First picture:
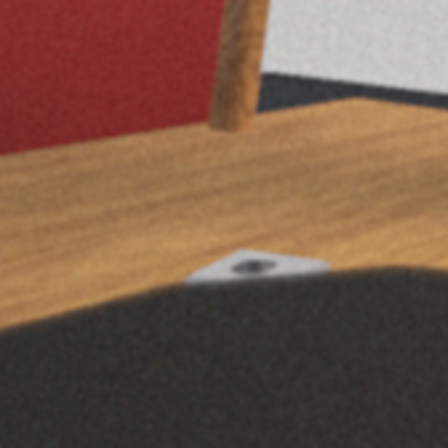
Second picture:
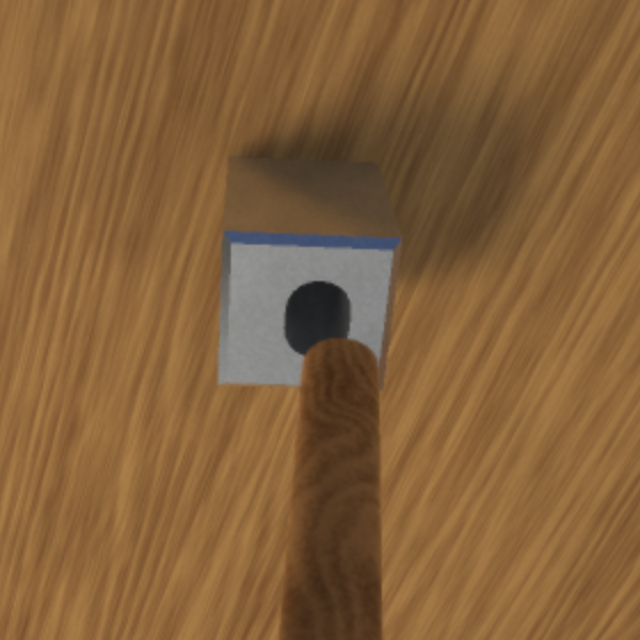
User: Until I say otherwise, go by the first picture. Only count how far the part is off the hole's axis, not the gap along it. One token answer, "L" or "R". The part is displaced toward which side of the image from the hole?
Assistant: L
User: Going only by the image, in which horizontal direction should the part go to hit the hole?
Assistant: Rightward
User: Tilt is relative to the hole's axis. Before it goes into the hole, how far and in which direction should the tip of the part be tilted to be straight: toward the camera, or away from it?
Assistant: 5° away from the camera
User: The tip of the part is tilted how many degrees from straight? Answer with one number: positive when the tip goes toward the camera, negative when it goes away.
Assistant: +5°
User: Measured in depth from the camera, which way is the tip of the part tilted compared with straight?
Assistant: Toward the camera
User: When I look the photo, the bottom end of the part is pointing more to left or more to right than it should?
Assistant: left
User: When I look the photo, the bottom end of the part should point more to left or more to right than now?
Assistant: right
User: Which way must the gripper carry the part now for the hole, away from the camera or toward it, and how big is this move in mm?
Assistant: Away from the camera, 10.3 mm.
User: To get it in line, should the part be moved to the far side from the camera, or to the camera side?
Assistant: To the far side from the camera, 10.3 mm.
